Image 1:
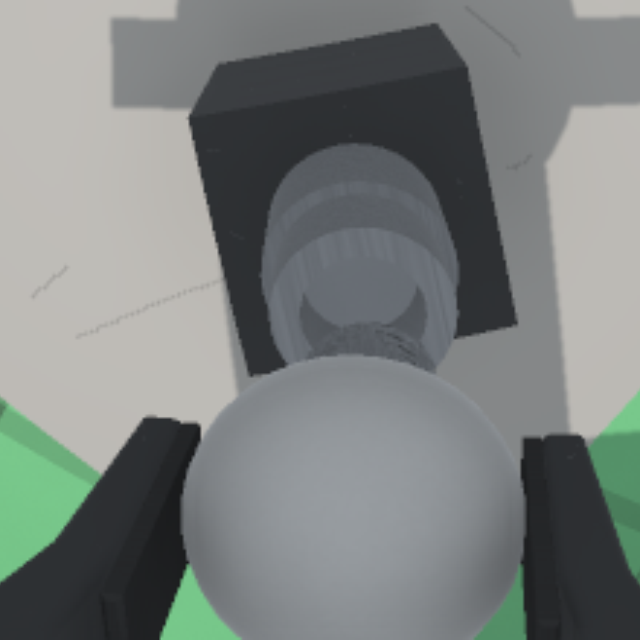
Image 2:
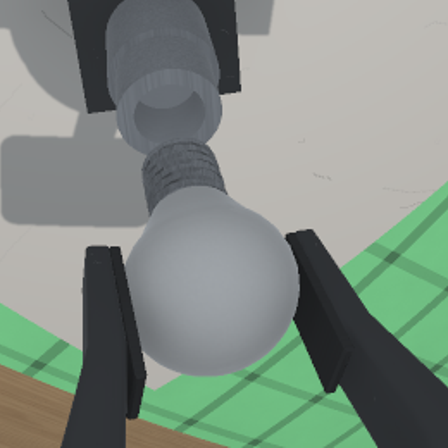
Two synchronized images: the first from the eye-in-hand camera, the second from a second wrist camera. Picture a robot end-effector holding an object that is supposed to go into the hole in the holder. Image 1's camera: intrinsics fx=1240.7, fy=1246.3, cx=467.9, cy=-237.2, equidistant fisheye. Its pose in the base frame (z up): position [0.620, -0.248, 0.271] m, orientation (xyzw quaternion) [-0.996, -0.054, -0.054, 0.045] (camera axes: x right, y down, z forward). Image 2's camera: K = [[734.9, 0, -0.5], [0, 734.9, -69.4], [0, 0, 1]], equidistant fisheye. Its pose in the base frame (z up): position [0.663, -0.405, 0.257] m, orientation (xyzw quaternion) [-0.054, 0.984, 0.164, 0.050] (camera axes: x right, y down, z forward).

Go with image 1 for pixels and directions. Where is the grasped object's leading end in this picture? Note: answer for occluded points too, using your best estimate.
(369, 382)
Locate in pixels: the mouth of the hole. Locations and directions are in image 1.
(363, 315)
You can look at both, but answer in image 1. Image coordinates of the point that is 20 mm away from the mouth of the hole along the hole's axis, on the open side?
(368, 370)
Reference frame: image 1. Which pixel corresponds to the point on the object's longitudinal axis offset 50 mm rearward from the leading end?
(346, 585)
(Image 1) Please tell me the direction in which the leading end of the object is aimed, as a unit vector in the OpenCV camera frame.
[-0.03, 0.12, 0.99]
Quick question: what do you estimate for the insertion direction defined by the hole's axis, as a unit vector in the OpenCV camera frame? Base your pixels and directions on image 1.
[-0.11, 0.08, 0.99]
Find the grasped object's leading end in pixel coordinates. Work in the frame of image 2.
(178, 165)
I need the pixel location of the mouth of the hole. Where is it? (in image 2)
(169, 115)
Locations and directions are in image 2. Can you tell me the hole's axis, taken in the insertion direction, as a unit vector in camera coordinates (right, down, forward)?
[0.12, -0.32, 0.94]
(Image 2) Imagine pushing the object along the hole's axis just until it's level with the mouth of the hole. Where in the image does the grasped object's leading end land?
(169, 112)
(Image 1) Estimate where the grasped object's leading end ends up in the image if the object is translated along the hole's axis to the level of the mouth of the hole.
(363, 320)
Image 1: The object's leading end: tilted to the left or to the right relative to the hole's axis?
right
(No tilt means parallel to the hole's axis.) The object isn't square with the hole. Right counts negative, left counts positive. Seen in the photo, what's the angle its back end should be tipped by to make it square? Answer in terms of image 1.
-4°
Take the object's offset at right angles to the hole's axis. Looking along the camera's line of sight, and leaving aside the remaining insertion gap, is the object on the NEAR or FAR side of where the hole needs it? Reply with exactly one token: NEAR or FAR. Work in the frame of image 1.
FAR
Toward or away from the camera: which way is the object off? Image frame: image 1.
Away from the camera
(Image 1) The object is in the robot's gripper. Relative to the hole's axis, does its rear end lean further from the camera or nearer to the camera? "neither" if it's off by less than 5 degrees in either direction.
neither
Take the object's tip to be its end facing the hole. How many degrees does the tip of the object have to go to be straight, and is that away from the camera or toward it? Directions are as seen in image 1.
2°, toward the camera
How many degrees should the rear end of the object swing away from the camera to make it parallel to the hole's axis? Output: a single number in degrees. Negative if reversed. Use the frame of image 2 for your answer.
-3
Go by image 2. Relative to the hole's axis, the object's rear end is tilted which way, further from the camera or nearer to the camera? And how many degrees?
further, 3 degrees
